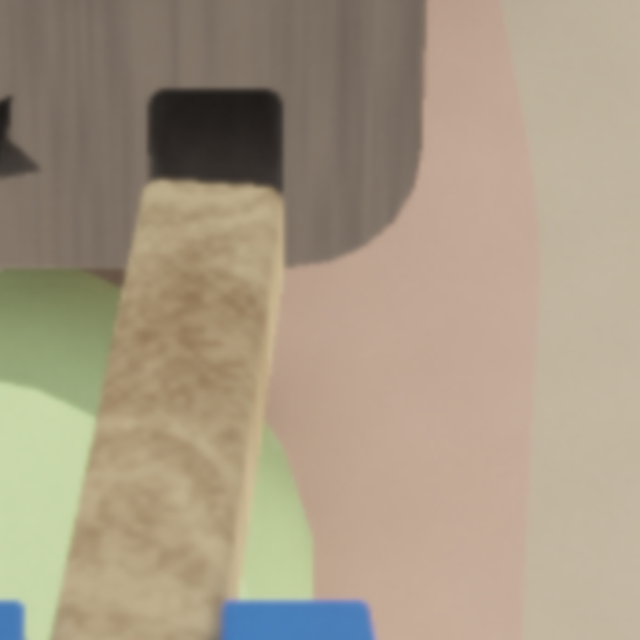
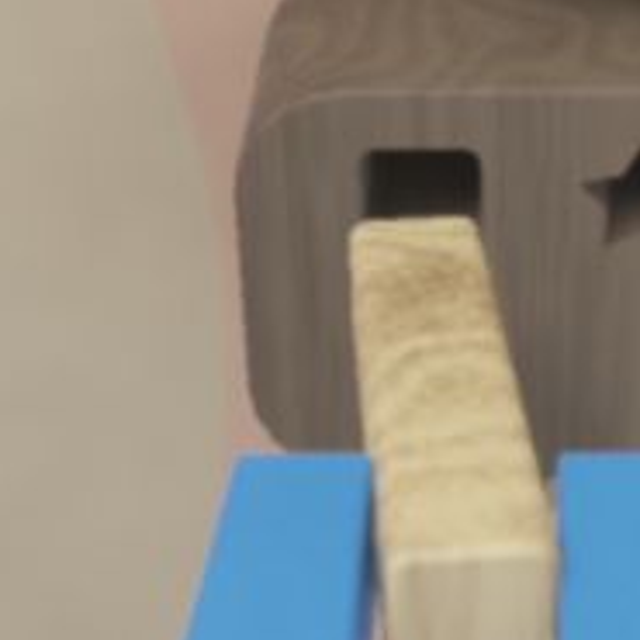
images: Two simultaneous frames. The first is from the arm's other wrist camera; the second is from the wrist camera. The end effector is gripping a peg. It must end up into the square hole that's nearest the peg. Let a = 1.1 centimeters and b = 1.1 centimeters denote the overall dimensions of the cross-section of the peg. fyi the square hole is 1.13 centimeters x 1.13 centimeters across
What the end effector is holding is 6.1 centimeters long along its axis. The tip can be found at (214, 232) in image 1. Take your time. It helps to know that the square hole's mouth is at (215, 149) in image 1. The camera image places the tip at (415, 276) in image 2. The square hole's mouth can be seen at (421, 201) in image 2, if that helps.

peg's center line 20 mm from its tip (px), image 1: (183, 409)
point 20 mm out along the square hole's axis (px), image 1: (216, 263)
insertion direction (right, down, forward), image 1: [0.00, -0.42, 0.91]
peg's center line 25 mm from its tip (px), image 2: (435, 393)
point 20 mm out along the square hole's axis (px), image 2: (410, 325)
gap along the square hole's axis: 14 mm
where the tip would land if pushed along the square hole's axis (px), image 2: (422, 195)
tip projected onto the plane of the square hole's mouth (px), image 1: (213, 156)
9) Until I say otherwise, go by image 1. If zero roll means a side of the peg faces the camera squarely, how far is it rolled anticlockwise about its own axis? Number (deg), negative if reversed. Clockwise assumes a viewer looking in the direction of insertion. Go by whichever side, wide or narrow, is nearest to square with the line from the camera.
8
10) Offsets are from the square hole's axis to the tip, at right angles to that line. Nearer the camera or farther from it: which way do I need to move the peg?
Nearer the camera.
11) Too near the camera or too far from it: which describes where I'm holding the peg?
Too far from it.
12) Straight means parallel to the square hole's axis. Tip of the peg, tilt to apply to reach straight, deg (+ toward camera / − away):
-12°
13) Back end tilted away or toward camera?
away
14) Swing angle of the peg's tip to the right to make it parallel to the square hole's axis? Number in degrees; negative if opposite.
-7
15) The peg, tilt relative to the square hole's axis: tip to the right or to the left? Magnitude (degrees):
7 degrees right
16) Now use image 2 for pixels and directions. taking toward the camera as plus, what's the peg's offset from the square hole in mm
+1 mm
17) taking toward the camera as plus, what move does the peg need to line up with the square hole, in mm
-1 mm
